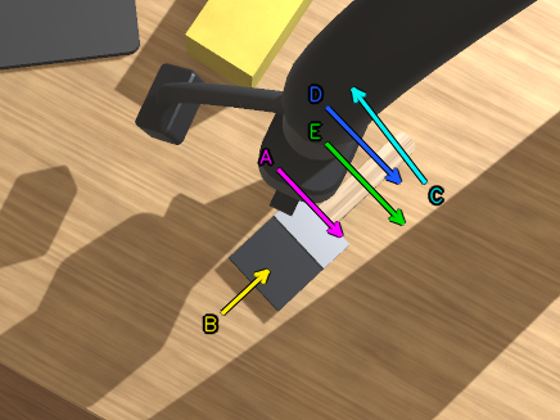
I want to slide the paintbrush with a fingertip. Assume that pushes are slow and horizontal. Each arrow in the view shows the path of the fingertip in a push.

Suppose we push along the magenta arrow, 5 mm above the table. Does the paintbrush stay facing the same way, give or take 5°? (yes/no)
no
